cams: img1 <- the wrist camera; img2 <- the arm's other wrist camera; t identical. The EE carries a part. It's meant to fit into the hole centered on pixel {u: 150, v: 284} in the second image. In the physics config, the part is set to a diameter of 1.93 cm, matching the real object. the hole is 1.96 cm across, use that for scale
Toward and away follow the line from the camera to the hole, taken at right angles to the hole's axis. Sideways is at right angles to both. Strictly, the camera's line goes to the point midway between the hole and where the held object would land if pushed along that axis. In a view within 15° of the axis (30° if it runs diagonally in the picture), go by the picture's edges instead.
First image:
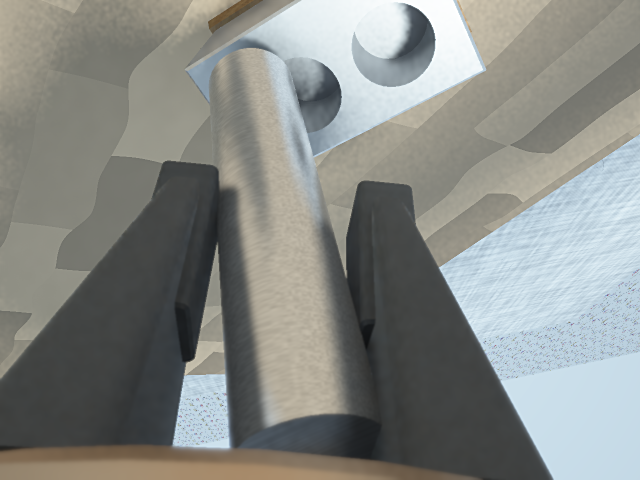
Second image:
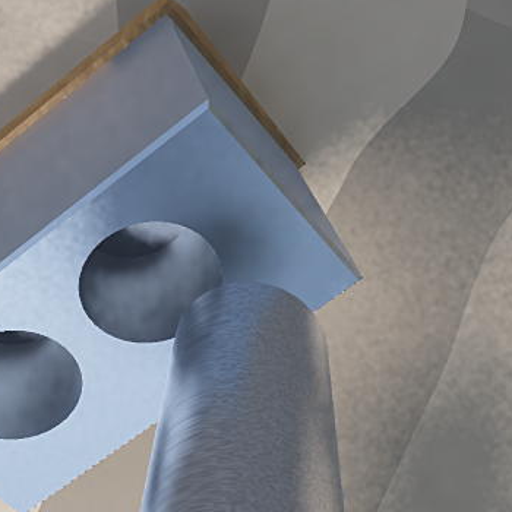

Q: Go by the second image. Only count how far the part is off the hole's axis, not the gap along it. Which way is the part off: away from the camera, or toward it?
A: away
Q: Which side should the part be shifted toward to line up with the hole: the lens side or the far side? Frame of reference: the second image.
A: the lens side
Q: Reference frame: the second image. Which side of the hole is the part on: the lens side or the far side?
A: the far side
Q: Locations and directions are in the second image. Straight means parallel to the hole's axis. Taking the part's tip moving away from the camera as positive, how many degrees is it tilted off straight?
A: 11.0°
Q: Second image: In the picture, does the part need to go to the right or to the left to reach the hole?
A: It needs to go to the left.
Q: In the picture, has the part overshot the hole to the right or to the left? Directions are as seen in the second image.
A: It has overshot to the right.
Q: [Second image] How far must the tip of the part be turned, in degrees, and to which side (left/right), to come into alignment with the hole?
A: 12.3 degrees, left
